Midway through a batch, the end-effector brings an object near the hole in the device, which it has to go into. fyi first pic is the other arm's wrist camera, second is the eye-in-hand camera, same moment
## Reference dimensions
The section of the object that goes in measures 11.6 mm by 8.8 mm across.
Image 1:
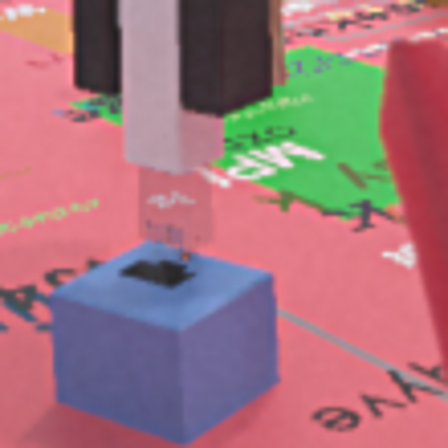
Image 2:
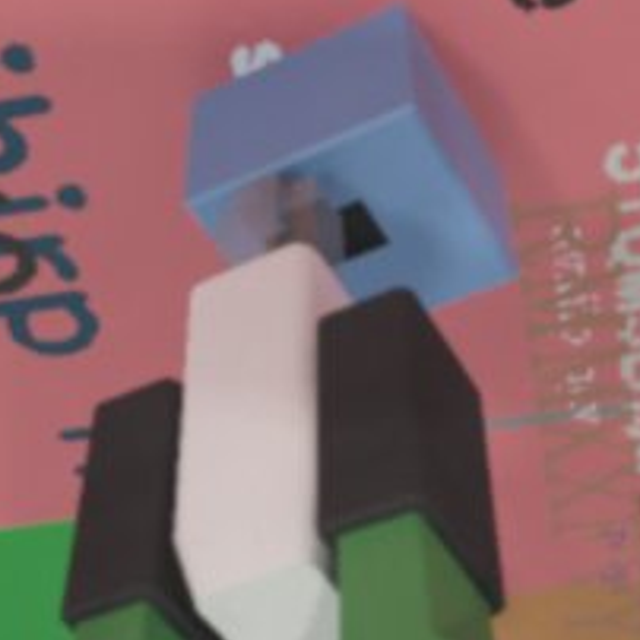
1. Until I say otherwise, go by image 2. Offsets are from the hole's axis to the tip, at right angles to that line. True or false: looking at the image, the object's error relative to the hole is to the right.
False
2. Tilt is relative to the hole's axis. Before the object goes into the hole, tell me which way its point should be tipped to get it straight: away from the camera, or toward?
Toward
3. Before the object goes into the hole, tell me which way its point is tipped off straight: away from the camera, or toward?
Away
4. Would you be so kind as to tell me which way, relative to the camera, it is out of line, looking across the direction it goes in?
Toward the camera
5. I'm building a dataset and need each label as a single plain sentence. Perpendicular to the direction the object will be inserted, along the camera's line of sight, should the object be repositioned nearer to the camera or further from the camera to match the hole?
It should be repositioned further from the camera.
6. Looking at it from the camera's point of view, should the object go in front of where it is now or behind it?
behind
